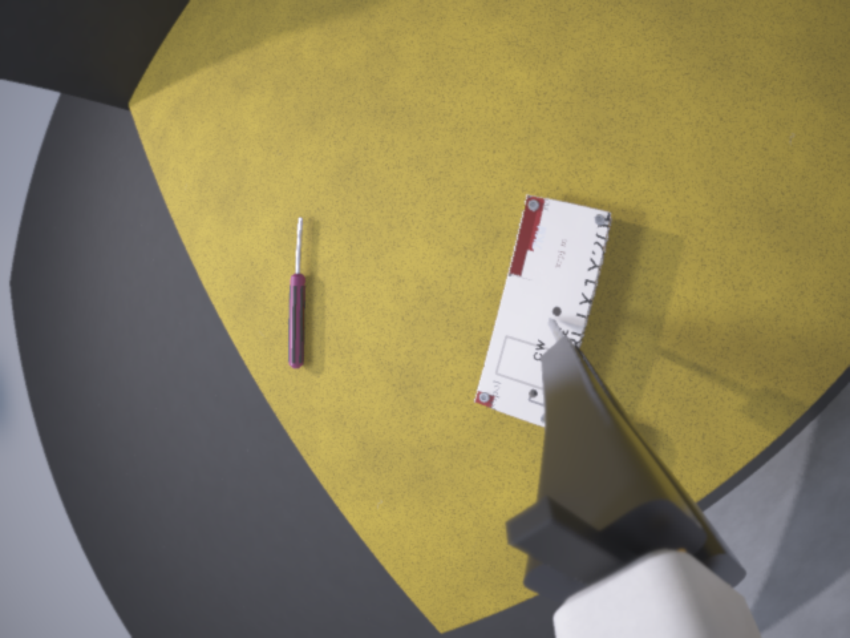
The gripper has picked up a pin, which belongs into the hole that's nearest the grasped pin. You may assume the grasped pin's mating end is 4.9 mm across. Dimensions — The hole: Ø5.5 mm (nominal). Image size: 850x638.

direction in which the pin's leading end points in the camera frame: [0.06, -0.40, 0.91]

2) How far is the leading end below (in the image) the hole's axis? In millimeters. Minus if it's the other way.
+4
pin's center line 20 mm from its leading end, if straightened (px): [543, 319]

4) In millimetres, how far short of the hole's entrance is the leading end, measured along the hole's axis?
Unclear from nearly end-on: probably 0 to 21 mm. A look from the side would settle it.
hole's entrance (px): [556, 311]

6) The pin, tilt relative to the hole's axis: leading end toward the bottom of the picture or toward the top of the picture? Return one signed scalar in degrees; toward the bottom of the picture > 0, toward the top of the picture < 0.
-21

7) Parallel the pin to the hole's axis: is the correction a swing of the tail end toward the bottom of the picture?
no
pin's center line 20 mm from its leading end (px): [557, 333]
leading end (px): [549, 317]
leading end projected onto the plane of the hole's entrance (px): [550, 317]

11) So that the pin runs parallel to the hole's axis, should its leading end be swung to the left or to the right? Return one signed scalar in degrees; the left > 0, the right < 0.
-20

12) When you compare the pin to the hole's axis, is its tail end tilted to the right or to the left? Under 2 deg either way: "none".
right
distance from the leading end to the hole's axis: 5 mm
